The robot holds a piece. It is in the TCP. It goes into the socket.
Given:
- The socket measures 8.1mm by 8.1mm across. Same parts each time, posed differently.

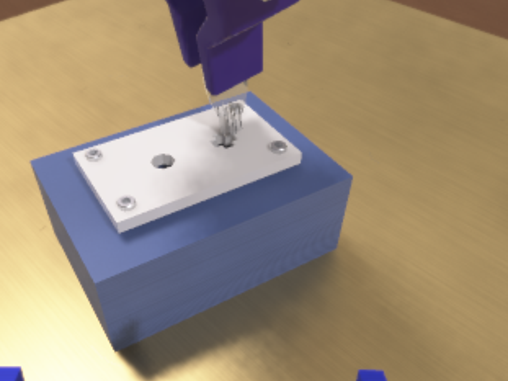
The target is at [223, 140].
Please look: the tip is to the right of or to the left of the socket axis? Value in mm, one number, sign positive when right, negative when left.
3

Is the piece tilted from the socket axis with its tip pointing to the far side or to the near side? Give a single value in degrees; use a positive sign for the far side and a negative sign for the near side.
-11

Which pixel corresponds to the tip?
[231, 130]

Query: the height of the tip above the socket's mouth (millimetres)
1 mm

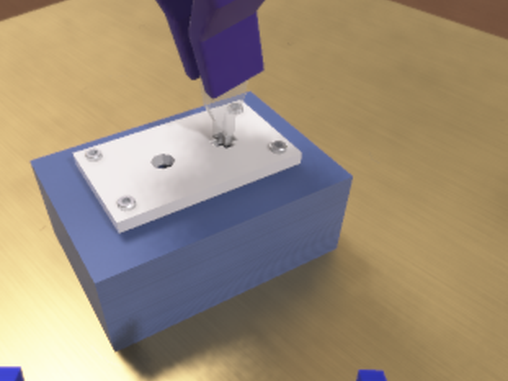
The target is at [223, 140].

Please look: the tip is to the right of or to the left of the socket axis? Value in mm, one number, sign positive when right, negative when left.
0

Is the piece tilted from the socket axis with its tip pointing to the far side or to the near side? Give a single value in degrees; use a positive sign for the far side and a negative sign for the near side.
0

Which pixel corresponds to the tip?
[223, 133]

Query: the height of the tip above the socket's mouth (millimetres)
3 mm

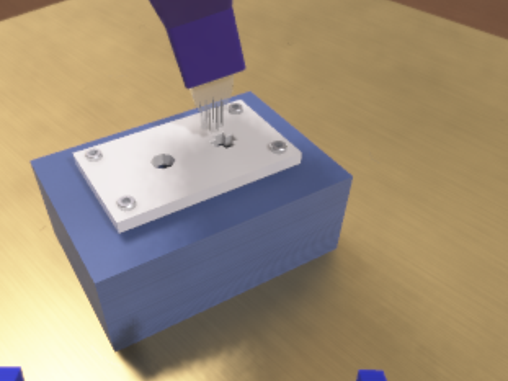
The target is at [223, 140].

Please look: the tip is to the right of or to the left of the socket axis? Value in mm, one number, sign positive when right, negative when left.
-4

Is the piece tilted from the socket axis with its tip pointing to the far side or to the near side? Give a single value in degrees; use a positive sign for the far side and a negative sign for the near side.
0

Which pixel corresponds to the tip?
[211, 126]

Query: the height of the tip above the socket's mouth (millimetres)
4 mm

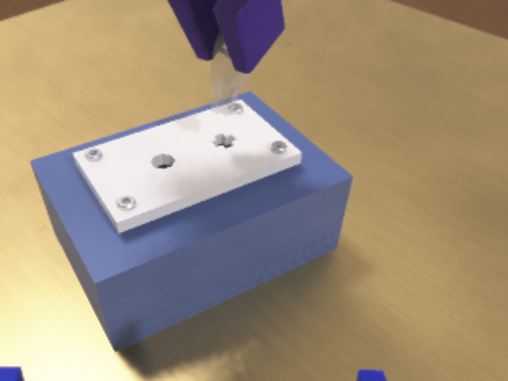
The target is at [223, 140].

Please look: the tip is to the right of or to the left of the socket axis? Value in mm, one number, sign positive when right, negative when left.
-1

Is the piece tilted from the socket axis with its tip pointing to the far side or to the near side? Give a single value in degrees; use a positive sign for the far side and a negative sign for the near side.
-1

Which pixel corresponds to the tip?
[221, 110]

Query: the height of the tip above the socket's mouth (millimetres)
15 mm

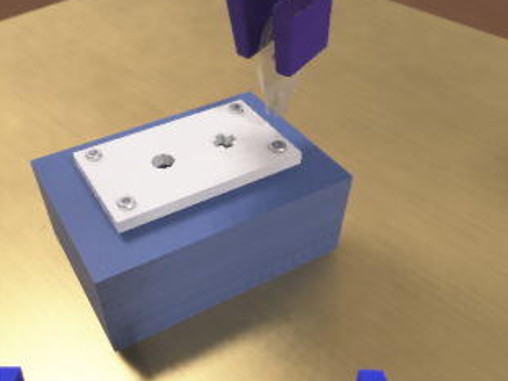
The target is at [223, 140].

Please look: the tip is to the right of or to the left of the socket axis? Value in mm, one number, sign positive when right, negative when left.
17

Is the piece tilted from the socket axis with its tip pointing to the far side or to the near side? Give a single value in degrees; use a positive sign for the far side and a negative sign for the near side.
0

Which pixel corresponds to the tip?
[276, 112]

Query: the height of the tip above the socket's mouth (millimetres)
7 mm

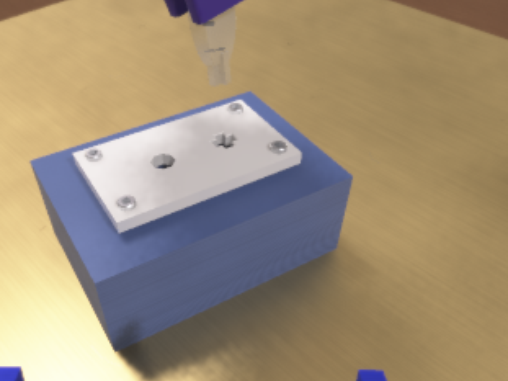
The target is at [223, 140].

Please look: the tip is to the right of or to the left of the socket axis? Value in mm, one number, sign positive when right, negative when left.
-1

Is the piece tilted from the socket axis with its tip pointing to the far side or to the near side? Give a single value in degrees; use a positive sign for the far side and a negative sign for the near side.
-11

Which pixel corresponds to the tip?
[220, 82]

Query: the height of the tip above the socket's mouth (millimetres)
22 mm

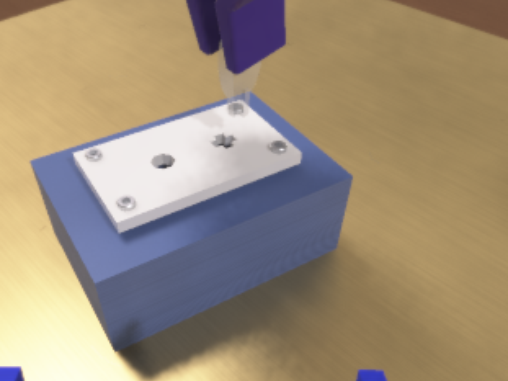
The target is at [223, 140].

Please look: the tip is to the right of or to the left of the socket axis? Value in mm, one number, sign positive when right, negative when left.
5

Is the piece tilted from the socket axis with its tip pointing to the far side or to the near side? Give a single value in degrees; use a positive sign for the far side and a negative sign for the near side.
0

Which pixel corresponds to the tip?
[237, 111]

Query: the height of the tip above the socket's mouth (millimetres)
10 mm
